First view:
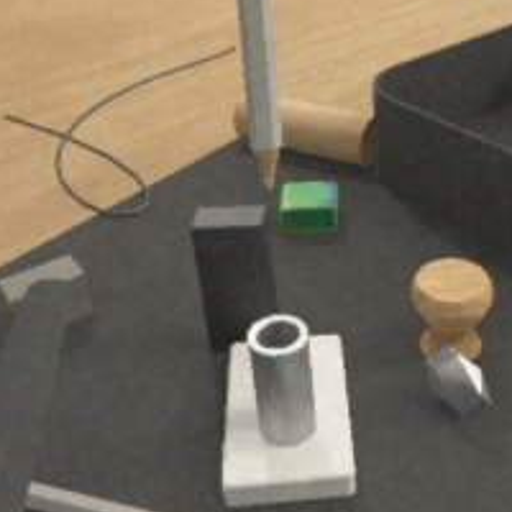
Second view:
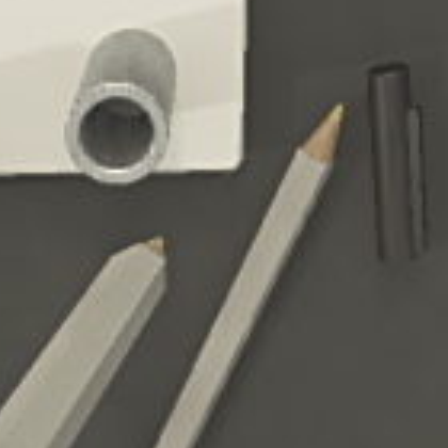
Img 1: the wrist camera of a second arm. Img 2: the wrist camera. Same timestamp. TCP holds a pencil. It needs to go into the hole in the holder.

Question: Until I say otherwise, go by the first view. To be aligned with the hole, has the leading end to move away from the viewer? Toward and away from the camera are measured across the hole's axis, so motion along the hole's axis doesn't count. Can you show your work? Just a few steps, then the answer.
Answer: The first view: leading end at (269, 189), hole at (277, 334)
The second view: leading end at (160, 240), hole at (116, 135)
Let g be the gap along the axis, d the offset away from the first view's camera, and s the offset to the right in the first view
s ≈ 2.8 mm
In the first view it looks 42.7 mm out along the axis: 0.77 g + 0.63 d = 42.7
In the second view it looks 10.8 mm across the axis (right is positive): -0.95 d - 0.31 s = 10.8
Solving: g = 65.5 mm, d = -12.3 mm
Answer: Yes

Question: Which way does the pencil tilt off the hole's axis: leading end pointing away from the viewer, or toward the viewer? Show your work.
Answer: If it were straight, the pencil would be seen about 61° from end-on
It's seen about 72° from end-on
Its tail end leans 72 - 61 = 11° away from the viewer, so its leading end points toward the viewer
Answer: Toward

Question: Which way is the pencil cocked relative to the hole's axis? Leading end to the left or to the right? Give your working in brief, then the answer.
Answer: Leading end at (269, 189)
50 mm back along its center line: (255, 18)
If it were straight, that would be at (251, 26)
The difference has a component of 5.0 px to the right
At about 3.7 px/mm, that's 5.0 / 3.7 = 1.4 mm
Its tail end leans asin(1.4 / 50) = 2° that way, so its leading end points to the left
Answer: Left
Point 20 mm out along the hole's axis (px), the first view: (272, 288)
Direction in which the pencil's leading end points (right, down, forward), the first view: [0.04, 0.94, 0.34]
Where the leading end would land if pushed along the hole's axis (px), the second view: (175, 116)
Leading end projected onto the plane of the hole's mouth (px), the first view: (288, 356)

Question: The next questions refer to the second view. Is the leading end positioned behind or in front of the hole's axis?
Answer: In front

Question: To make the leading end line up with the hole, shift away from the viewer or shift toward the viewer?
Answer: Away
